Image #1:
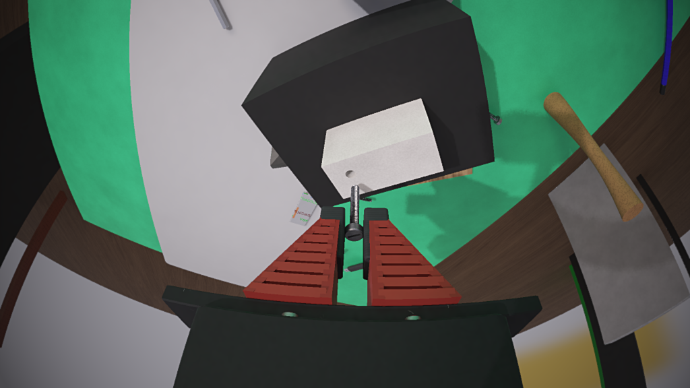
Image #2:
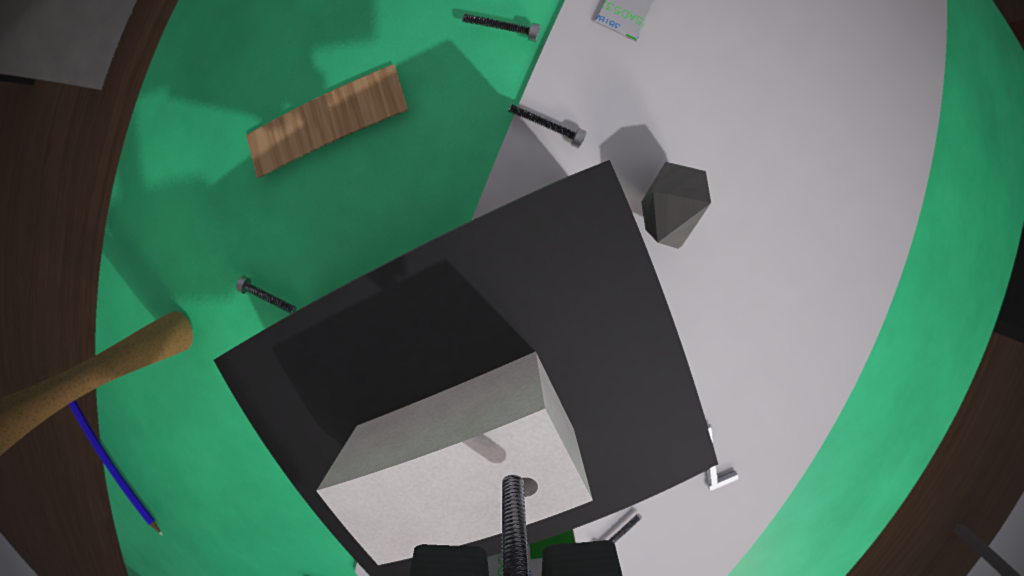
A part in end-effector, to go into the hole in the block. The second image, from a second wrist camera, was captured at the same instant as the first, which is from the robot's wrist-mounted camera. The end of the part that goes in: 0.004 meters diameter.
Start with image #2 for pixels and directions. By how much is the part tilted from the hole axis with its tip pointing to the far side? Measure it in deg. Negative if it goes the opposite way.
-7.9
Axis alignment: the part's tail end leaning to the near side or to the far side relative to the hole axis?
Far side
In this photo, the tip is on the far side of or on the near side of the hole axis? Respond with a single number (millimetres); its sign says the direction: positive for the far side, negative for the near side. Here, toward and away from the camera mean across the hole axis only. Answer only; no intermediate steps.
-5
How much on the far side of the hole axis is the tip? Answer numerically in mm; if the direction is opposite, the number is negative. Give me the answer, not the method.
-5
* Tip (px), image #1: (355, 187)
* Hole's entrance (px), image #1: (350, 174)
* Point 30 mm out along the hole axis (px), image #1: (348, 226)
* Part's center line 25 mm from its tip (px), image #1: (354, 226)
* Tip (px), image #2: (512, 481)
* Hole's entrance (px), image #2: (525, 487)
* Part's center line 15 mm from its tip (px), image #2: (514, 547)
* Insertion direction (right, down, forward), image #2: [-0.03, -0.20, 0.98]
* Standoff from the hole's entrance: 4 mm
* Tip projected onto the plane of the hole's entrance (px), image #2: (512, 468)
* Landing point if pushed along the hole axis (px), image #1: (355, 181)
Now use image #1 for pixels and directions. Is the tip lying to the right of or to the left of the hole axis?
Right
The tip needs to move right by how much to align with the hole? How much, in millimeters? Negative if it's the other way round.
-2
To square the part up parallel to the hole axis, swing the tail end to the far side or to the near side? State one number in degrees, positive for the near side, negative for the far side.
-7.9
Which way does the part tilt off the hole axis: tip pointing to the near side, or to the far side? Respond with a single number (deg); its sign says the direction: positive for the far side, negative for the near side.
7.9
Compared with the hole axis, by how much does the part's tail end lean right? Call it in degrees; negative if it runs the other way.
-0.4
